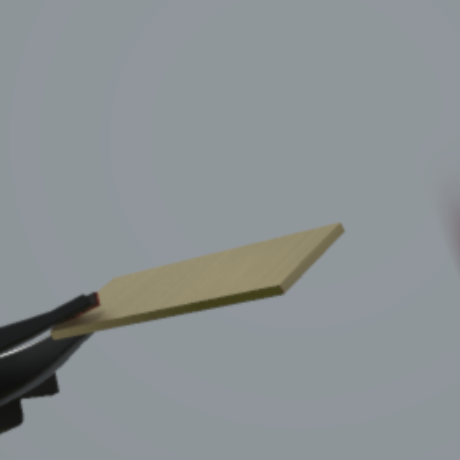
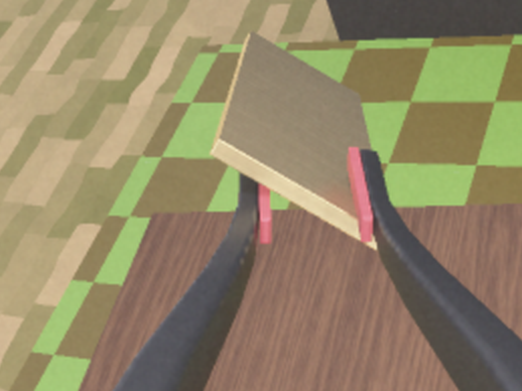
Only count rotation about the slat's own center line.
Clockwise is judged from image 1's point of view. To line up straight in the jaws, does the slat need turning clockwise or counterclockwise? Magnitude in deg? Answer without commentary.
31° clockwise
